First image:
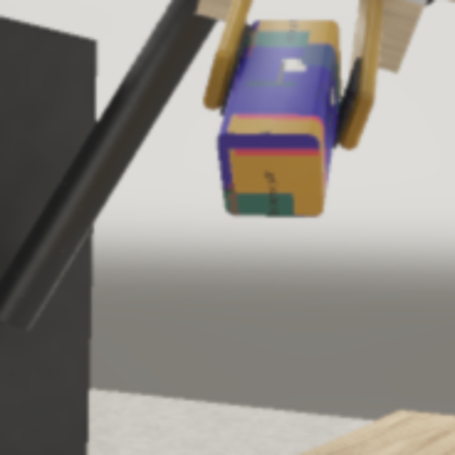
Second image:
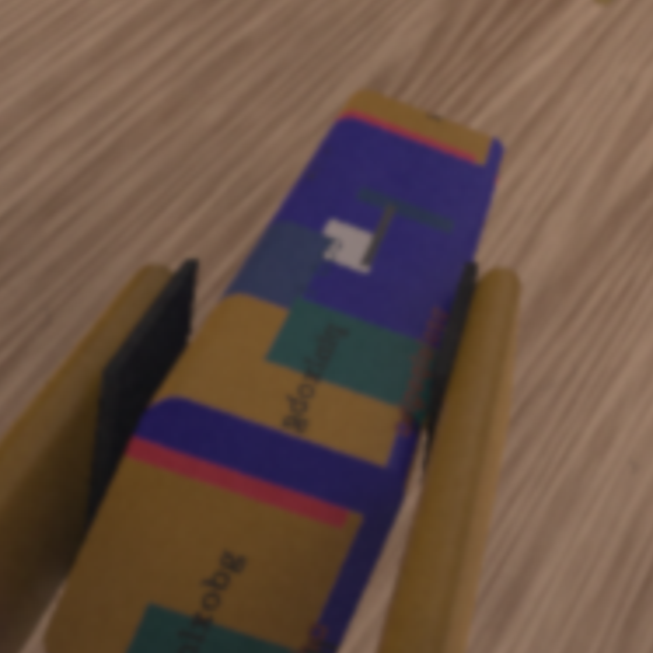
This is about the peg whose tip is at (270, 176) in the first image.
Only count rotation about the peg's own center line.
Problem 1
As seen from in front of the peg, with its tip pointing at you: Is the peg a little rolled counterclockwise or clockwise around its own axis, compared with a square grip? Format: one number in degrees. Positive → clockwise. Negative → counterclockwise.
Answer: -19
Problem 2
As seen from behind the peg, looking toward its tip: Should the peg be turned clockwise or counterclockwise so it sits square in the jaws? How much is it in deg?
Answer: counterclockwise, 19°
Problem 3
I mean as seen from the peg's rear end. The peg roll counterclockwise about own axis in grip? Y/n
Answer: no
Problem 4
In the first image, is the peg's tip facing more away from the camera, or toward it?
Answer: toward
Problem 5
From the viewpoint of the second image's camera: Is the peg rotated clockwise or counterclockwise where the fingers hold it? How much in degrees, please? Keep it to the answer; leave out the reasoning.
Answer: clockwise, 19°
